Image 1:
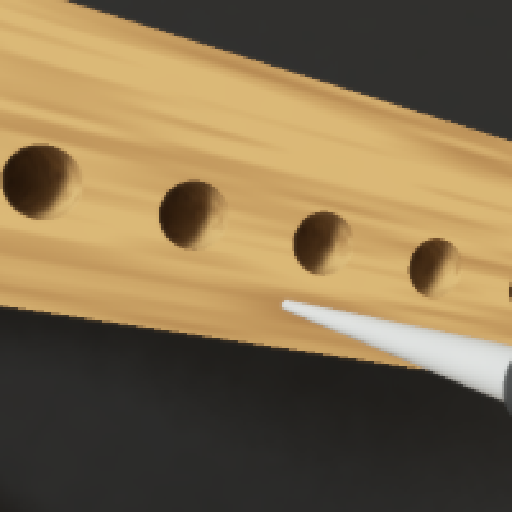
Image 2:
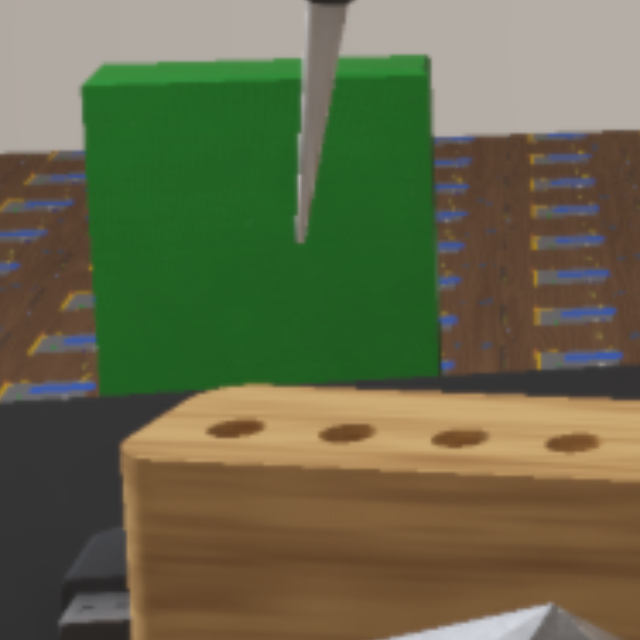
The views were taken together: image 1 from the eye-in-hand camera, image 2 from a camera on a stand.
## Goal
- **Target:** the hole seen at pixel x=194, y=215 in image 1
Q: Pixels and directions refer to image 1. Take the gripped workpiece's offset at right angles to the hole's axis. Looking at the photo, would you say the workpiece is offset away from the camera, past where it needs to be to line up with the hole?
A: No
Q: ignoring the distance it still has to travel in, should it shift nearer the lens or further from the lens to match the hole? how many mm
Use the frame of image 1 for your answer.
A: further from the lens, 2.2 mm
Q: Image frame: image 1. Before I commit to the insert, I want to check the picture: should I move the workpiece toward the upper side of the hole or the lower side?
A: Move it toward the upper side in the picture.
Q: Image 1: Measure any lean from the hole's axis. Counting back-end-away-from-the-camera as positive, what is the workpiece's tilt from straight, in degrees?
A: 10 degrees
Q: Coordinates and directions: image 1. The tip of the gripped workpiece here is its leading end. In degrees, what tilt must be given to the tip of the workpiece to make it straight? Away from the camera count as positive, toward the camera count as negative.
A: +10°
